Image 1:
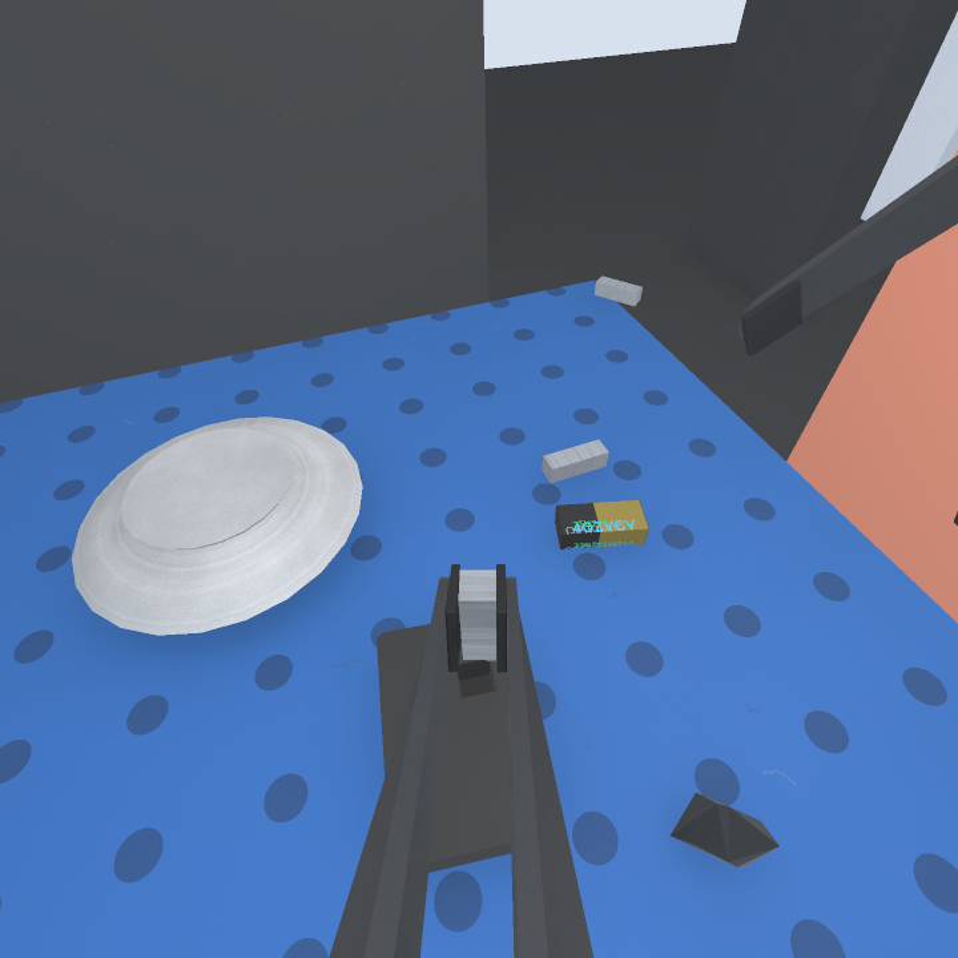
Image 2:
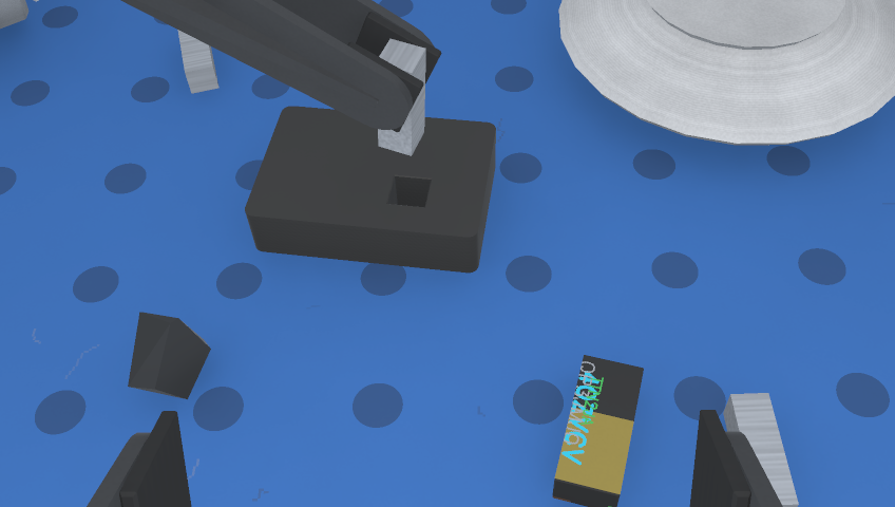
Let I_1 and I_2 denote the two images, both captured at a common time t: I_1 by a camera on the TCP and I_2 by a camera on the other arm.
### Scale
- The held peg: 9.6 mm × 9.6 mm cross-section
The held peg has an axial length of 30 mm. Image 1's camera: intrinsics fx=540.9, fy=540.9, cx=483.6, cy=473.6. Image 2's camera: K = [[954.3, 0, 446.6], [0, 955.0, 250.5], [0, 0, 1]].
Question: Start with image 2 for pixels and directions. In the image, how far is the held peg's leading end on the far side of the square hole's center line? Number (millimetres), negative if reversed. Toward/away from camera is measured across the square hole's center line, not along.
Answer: -1.8

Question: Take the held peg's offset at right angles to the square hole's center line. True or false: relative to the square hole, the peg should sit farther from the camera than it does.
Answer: True

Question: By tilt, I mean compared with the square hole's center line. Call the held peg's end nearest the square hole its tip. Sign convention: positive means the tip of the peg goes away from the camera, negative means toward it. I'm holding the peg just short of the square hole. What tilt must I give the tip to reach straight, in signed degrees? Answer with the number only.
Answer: -2

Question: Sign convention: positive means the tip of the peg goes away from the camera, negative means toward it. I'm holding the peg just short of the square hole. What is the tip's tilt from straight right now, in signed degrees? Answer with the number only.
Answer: 2

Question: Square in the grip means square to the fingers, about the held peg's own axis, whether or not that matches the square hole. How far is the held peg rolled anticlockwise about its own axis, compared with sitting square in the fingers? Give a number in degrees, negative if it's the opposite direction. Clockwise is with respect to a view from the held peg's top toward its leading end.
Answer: 0

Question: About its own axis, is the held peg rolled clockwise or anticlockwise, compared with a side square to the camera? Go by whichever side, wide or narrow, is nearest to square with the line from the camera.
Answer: clockwise

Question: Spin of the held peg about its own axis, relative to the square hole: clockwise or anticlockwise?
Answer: clockwise

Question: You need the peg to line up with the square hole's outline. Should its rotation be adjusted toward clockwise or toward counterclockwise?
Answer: It should be adjusted toward counterclockwise.
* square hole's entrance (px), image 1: [475, 677]
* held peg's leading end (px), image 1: [480, 645]
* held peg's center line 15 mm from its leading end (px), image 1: [478, 616]
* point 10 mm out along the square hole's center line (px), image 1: [474, 664]
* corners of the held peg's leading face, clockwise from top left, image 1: [464, 630], [496, 630], [496, 660], [463, 660]
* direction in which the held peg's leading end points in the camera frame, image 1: [0.01, 0.74, 0.68]
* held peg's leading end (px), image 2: [401, 139]
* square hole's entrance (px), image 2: [409, 190]
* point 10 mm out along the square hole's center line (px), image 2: [407, 167]
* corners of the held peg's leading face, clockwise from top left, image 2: [391, 122], [424, 132], [411, 156], [378, 146]
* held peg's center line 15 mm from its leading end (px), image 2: [401, 99]
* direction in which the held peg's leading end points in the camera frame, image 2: [-0.03, 0.60, 0.80]
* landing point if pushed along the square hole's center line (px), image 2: [407, 195]
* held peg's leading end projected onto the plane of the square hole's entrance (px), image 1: [482, 677]
